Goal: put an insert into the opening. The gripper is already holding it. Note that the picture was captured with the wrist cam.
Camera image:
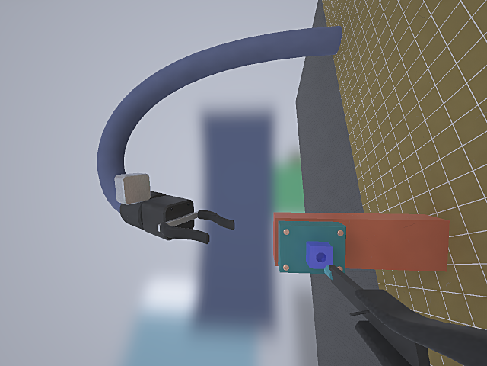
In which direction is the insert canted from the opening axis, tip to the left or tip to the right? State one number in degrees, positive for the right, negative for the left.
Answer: -6

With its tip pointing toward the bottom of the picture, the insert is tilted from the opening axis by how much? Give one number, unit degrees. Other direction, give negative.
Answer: 4

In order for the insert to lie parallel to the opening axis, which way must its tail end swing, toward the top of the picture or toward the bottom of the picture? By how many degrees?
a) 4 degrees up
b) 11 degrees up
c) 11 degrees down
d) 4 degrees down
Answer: d

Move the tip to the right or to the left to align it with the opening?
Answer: Right

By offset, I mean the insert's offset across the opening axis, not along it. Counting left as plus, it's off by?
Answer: 1.5 mm

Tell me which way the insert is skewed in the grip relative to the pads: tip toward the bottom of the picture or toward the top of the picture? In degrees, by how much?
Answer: 0 degrees

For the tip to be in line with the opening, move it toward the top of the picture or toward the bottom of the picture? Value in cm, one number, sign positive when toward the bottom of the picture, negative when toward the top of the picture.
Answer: 0.08

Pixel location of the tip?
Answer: (329, 270)

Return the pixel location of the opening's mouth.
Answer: (321, 257)

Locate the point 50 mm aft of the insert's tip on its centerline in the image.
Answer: (376, 313)

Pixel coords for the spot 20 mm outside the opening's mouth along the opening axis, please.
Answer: (329, 268)

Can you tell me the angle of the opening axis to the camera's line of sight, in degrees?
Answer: 27 degrees

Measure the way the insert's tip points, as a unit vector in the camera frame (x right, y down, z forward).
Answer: [-0.02, 0.01, 1.00]

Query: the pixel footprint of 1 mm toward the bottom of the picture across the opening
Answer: 1.2

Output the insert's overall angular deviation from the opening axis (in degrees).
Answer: 7 degrees
